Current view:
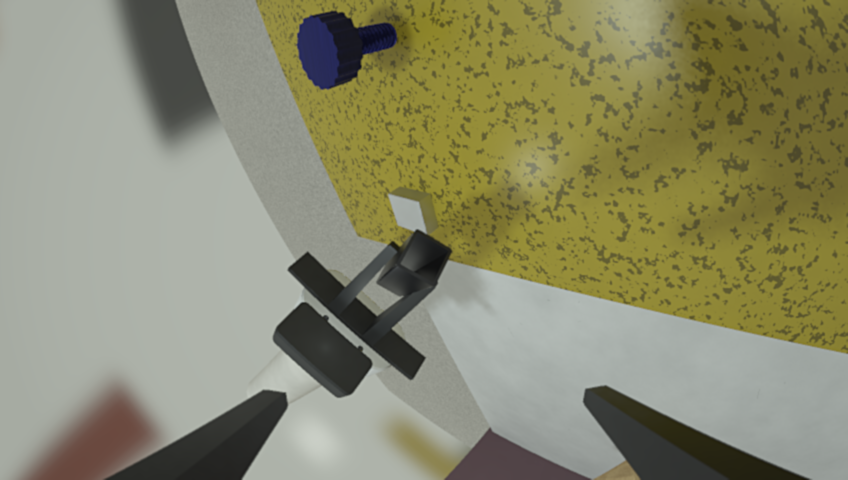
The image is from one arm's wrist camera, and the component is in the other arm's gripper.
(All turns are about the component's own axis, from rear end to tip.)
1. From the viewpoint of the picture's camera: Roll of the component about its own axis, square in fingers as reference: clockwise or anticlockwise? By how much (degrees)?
anticlockwise, 13°

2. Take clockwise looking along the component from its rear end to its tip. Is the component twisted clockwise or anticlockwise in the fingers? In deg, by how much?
clockwise, 13°

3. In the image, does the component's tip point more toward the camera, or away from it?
toward

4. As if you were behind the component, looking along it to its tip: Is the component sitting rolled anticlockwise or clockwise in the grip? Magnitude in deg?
clockwise, 13°
